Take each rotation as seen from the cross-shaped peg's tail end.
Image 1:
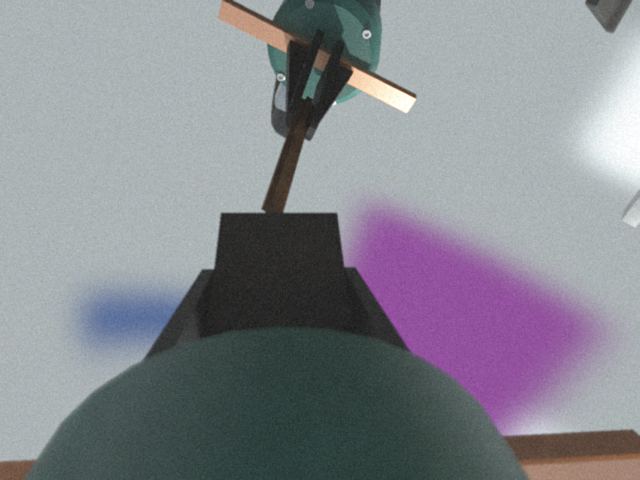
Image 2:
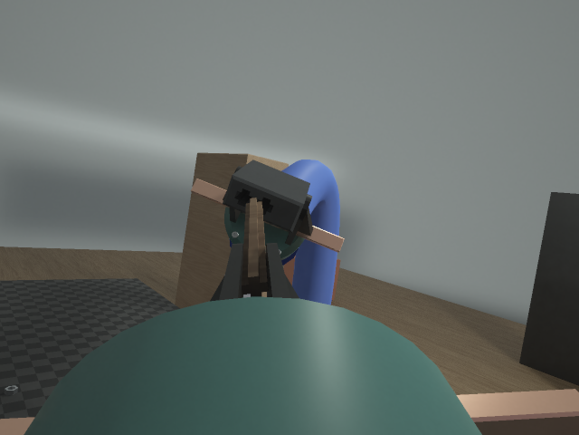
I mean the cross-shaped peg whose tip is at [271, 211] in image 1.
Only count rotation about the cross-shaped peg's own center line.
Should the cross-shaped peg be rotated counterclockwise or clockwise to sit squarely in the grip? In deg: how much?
clockwise, 7°
